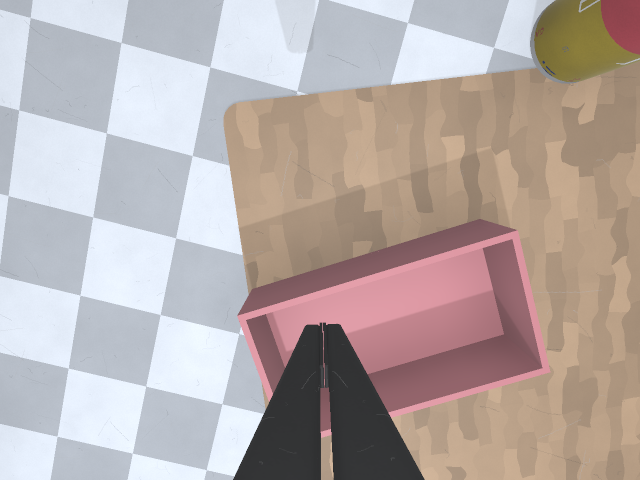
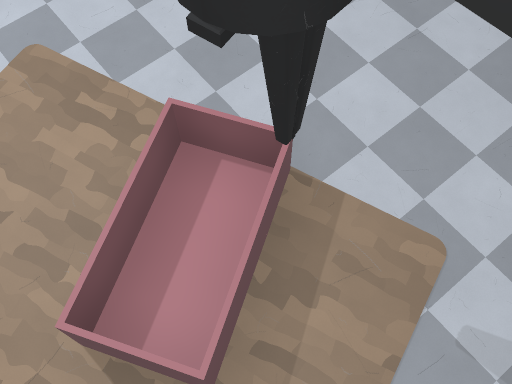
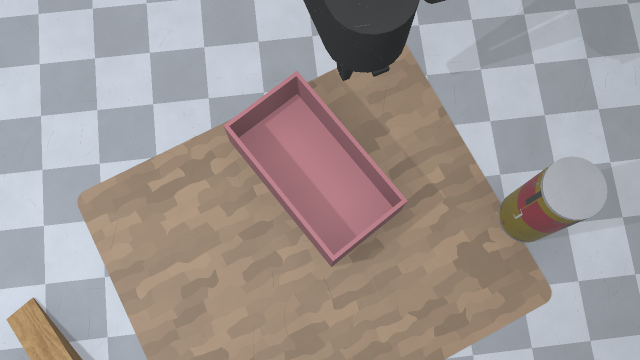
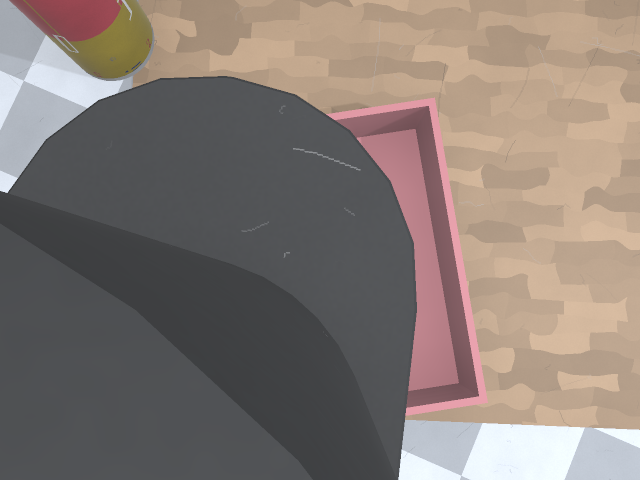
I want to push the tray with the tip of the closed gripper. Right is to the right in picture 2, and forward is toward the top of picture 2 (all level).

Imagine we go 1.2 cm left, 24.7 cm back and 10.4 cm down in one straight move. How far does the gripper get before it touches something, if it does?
About 21.3 cm
